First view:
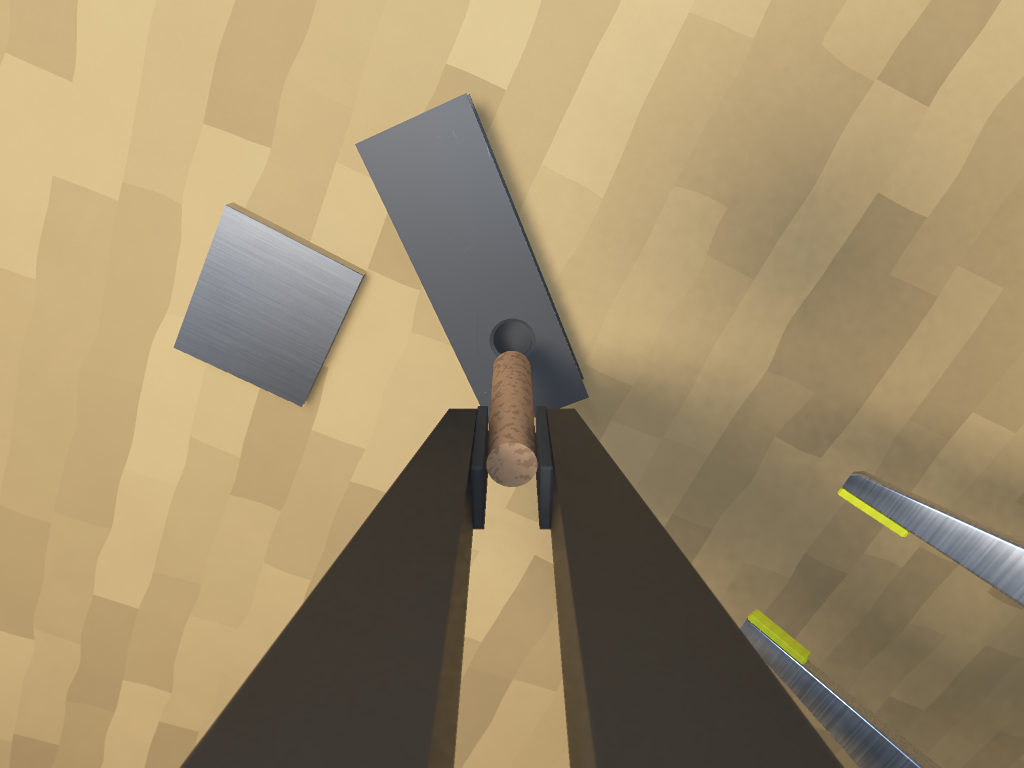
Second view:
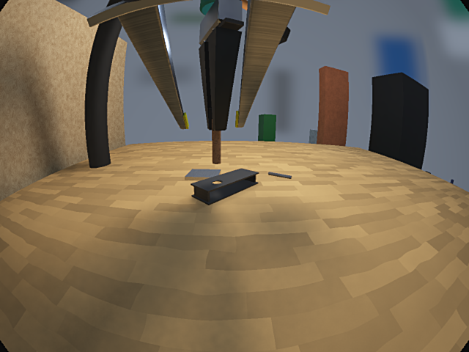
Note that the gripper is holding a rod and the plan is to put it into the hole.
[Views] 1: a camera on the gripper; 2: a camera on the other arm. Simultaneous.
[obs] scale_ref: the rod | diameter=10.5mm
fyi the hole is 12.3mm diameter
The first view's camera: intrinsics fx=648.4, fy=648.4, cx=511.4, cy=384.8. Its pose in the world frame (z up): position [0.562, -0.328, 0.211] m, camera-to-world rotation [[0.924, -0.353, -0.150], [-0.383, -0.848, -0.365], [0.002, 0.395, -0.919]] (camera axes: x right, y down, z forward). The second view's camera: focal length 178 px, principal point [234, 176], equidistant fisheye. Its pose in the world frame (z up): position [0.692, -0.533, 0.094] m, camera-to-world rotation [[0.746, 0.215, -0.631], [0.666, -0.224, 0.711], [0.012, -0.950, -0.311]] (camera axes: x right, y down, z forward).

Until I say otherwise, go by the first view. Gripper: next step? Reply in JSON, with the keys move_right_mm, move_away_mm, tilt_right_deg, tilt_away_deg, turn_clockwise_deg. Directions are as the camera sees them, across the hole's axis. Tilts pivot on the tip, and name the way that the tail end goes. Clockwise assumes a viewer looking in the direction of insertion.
{"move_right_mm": 0.3, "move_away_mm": 0.2, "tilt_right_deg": 0, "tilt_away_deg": 0, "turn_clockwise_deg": 0}
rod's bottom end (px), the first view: [511, 368]
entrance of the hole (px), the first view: [512, 340]
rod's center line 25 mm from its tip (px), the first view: [511, 406]
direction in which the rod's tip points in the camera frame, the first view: [0.00, -0.39, 0.92]
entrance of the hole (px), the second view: [216, 181]
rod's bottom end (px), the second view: [216, 163]
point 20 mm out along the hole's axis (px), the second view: [216, 166]
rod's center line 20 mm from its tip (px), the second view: [216, 146]
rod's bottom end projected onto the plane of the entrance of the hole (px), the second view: [217, 181]
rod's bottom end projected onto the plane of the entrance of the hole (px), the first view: [511, 340]
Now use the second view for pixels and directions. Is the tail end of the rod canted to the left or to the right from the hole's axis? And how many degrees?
0°
